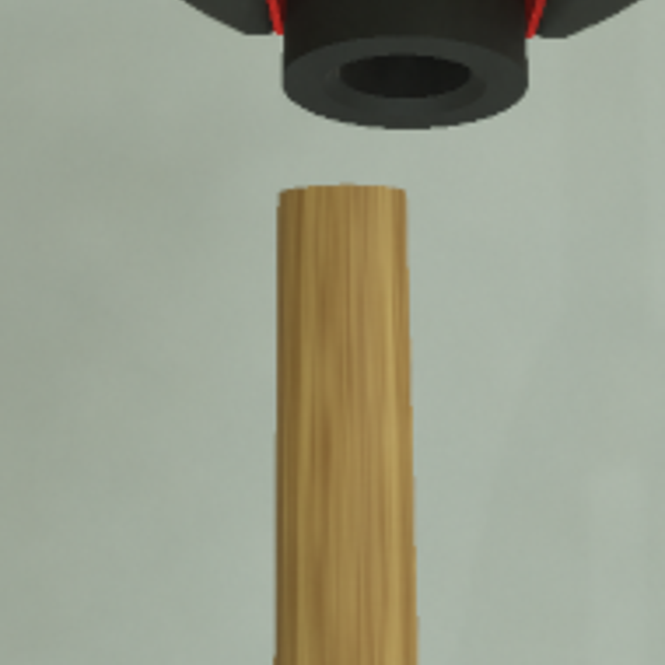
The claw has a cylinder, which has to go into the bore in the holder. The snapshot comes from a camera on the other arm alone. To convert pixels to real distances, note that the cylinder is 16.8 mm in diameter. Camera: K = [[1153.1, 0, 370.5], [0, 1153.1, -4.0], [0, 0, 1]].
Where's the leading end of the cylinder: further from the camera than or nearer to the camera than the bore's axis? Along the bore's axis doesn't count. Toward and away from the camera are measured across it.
Further

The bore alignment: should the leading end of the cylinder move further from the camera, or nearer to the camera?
Nearer

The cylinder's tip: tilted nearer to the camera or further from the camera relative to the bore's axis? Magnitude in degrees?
Nearer, 9°

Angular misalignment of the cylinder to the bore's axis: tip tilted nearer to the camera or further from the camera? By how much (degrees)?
Nearer, 9°

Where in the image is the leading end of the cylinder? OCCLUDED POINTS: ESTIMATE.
(342, 193)

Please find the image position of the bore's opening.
(404, 87)

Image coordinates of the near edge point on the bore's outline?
(406, 60)

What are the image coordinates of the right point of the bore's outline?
(471, 88)

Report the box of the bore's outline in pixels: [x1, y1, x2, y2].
[337, 60, 471, 111]

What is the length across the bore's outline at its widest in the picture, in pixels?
134 px

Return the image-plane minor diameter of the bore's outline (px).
50 px

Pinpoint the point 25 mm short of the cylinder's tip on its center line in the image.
(343, 397)

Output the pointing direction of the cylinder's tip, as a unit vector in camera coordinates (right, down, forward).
[-0.02, -0.96, 0.30]

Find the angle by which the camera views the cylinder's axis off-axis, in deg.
82°

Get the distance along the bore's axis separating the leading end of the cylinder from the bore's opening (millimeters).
13.4 mm

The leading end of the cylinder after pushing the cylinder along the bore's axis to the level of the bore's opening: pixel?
(345, 97)

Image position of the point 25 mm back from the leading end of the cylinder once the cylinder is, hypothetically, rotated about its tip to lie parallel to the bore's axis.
(335, 395)
